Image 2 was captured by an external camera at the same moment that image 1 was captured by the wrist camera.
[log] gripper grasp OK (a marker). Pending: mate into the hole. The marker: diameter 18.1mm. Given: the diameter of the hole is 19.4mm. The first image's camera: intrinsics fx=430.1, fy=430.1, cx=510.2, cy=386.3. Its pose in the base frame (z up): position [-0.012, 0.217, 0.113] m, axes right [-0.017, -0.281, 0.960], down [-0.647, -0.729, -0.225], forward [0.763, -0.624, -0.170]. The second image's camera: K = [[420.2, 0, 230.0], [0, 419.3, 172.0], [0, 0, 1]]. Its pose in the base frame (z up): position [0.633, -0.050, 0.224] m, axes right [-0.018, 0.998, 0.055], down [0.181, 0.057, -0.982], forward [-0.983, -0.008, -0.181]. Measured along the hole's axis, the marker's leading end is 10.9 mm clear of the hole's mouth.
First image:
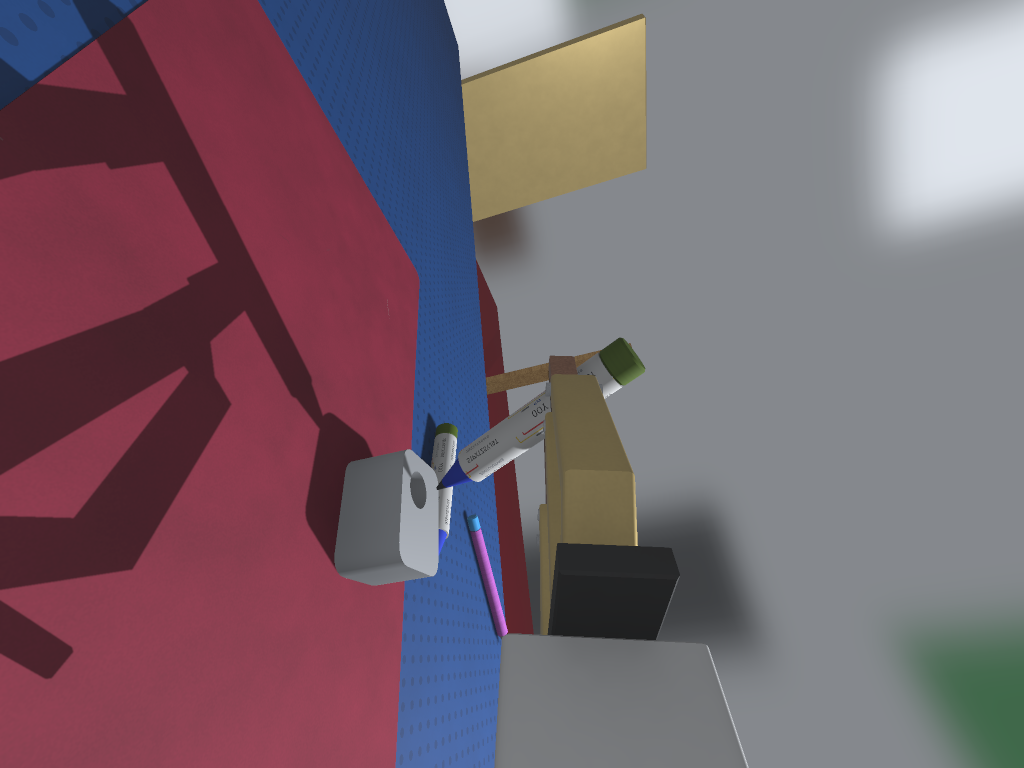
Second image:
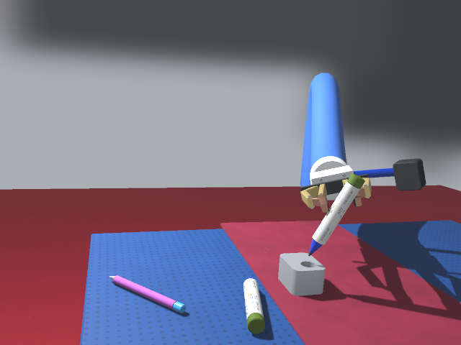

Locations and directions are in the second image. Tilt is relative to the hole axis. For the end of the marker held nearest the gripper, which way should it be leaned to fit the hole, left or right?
left
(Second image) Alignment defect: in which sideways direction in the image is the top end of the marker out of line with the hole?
Right
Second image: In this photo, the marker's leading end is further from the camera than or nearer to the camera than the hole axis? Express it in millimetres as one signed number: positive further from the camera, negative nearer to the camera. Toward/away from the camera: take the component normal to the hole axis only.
1.7
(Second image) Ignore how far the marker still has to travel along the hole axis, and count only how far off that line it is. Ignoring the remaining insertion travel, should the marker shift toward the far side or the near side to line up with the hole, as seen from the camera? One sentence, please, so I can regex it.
It should shift toward the near side.
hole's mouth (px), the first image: (418, 489)
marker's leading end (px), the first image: (437, 488)
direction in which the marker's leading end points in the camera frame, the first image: [-0.75, 0.56, 0.35]
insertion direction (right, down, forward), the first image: [-0.96, 0.22, 0.17]
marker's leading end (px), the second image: (308, 255)
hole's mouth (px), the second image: (308, 264)
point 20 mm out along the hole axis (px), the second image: (309, 249)
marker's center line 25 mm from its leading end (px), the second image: (318, 239)
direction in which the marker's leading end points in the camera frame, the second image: [-0.46, 0.85, 0.25]
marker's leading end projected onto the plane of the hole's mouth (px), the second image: (308, 263)
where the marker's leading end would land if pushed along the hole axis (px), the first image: (417, 492)
